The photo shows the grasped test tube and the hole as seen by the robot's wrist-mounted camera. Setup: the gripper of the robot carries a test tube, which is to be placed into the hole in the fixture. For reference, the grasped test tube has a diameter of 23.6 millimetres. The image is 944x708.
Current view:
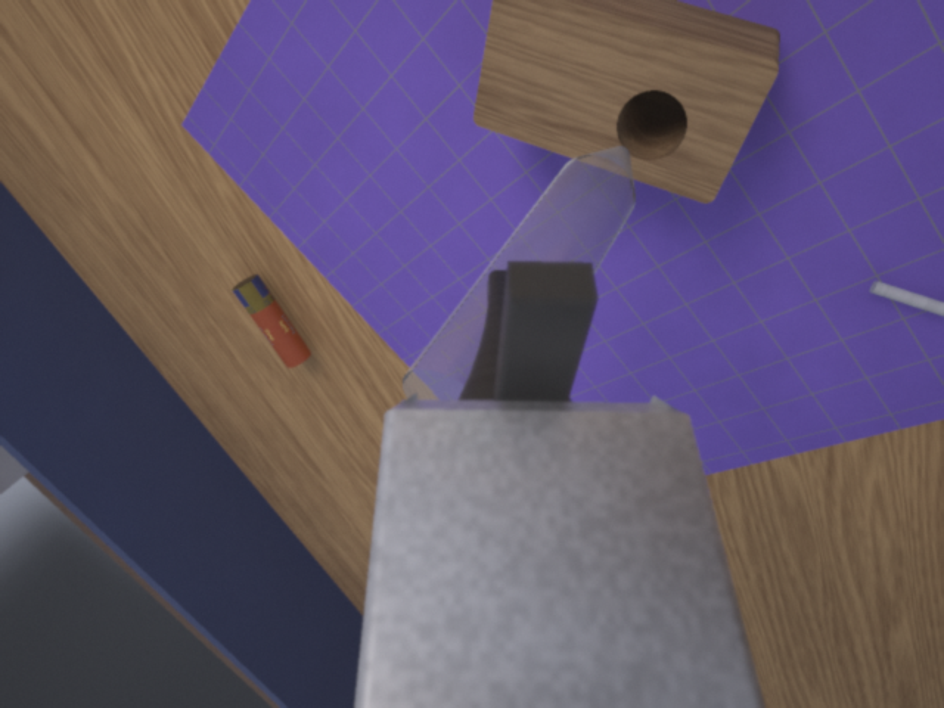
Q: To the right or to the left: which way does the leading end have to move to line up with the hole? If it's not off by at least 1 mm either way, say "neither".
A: Right
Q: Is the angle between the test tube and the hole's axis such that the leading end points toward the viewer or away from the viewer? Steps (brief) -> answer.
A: If it were straight, the test tube would be seen about 22° from end-on
It's seen about 35° from end-on
Its tail end leans 35 - 22 = 13° away from the viewer, so its leading end points toward the viewer
So: Toward
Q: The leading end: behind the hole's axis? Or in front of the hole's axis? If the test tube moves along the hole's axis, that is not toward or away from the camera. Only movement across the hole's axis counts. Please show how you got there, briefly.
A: Leading end at (620, 155), hole at (651, 126)
Gap along the axis ≈ 40.5 mm
Pushed straight in, it lands at (643, 114)
Its miss has a component of 7.7 px toward the viewer
Scale that way ≈ 2.95 px/mm
Offset = 7.7 / 2.95 = 2.6 mm
So: In front
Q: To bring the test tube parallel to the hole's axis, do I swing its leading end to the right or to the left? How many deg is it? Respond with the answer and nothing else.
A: 3 deg left
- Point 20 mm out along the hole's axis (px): (641, 145)
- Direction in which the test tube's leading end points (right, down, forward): [0.48, -0.69, 0.54]
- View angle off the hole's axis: 19 deg
